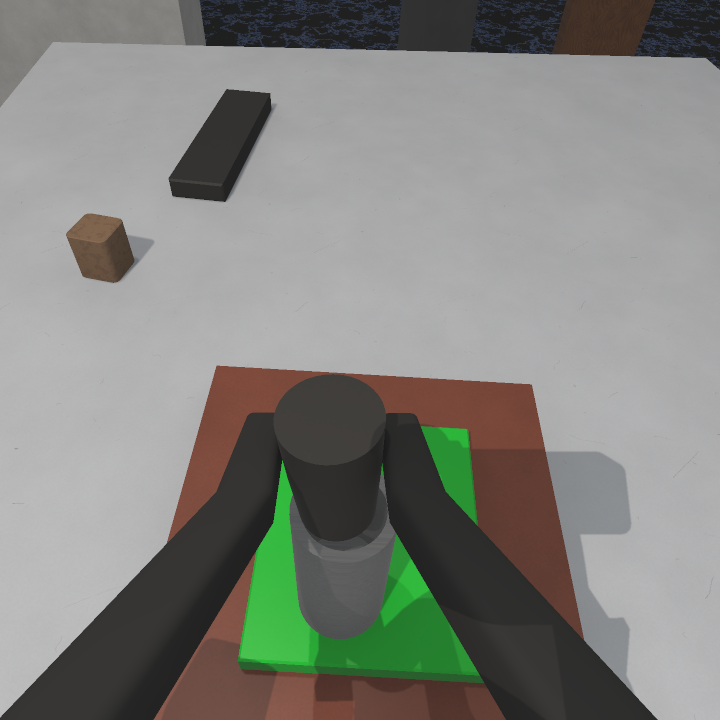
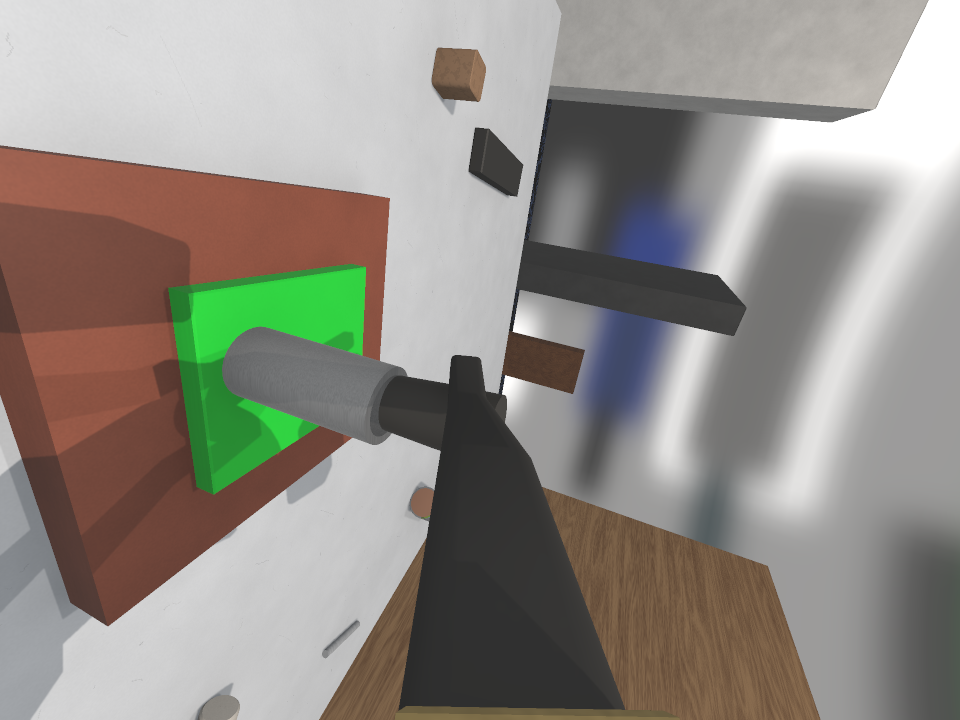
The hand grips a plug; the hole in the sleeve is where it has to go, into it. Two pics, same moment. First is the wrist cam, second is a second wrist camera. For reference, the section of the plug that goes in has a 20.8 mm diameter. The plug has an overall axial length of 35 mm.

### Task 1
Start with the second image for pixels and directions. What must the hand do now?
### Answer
Tilt the plug's back end 3° toward the bottom of the picture, pivoting on its tip. Shift the plug 1.5 mm toward the bottom of the picture and 1.0 mm to the far side. Then push it straight in.
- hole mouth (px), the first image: (344, 509)
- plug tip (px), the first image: (337, 504)
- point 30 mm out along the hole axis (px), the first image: (347, 439)
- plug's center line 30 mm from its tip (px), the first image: (331, 432)
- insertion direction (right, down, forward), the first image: [-0.04, 0.67, 0.74]
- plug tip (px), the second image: (394, 403)
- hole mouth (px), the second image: (388, 405)
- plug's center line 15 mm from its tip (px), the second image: (435, 414)
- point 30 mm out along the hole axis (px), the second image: (472, 433)
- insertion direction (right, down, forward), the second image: [-0.93, -0.26, 0.26]
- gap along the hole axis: 2.1 mm
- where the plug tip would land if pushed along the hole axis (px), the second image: (388, 401)
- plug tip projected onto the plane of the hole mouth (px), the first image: (337, 508)
